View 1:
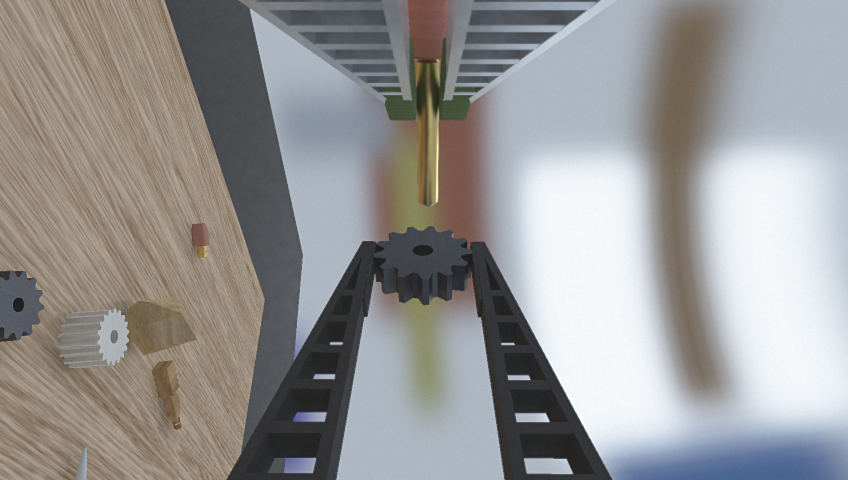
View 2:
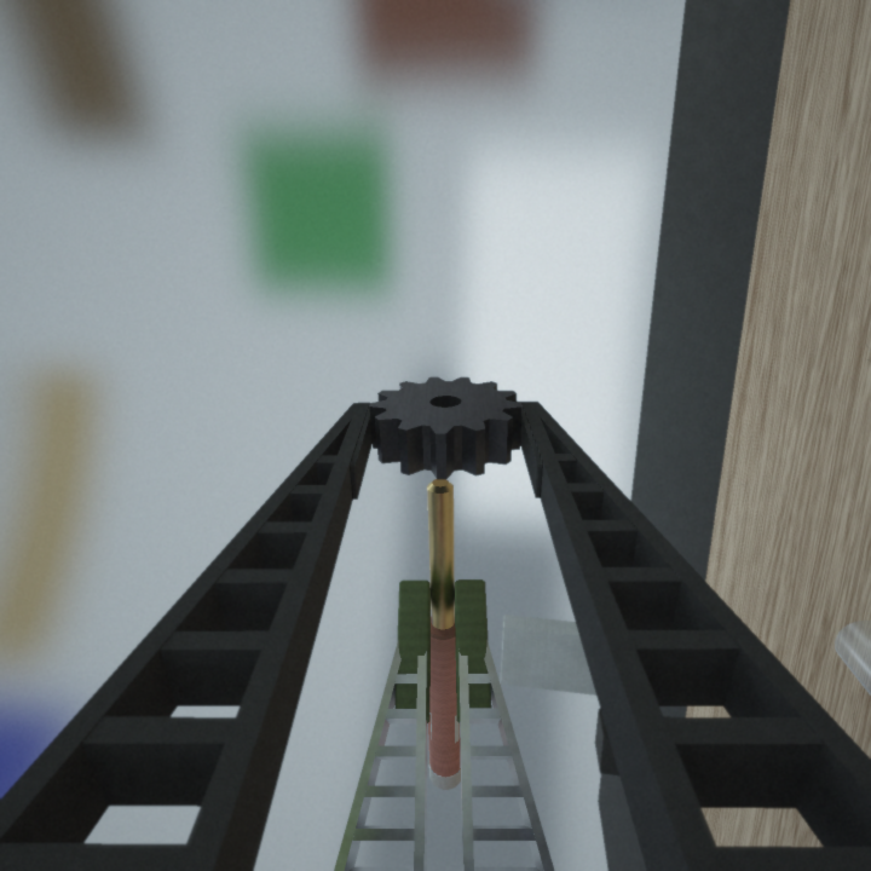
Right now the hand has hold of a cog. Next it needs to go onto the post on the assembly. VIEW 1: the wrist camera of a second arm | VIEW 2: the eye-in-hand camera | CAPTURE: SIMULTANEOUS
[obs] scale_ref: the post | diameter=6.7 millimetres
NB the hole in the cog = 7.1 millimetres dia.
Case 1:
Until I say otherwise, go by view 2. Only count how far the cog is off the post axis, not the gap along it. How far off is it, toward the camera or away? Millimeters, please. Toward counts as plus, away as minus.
+7 mm
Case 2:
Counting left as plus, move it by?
2 mm
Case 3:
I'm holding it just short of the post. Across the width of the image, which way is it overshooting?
To the right.
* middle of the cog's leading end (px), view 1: (422, 250)
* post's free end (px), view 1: (427, 203)
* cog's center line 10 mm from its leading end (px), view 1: (423, 273)
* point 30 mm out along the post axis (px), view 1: (427, 275)
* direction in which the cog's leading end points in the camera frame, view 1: [-0.01, -0.85, -0.53]
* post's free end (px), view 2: (440, 482)
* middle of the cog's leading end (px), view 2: (446, 443)
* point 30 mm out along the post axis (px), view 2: (438, 368)
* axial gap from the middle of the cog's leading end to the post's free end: 14 mm
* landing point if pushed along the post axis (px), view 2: (447, 496)
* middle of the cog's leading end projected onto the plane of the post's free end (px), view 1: (422, 213)
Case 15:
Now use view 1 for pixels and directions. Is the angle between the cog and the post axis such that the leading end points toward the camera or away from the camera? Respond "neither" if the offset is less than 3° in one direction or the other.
neither
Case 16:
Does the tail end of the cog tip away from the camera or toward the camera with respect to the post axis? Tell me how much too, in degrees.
0°
